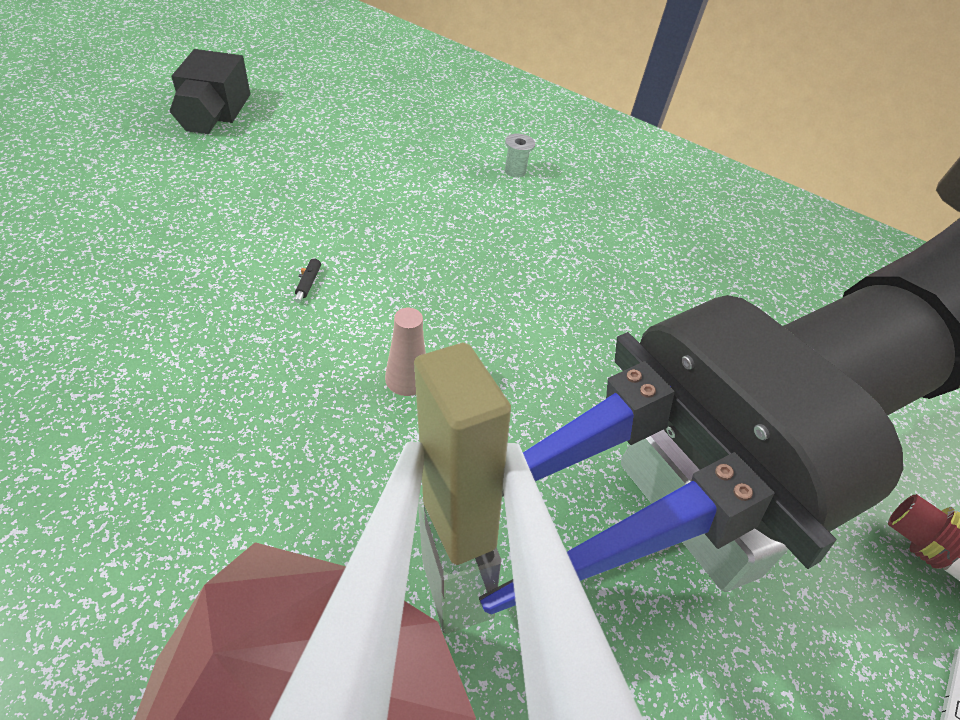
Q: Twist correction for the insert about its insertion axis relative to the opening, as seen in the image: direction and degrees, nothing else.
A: clockwise 7°

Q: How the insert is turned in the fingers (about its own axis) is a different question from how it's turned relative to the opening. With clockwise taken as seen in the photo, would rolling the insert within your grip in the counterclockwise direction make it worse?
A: Yes
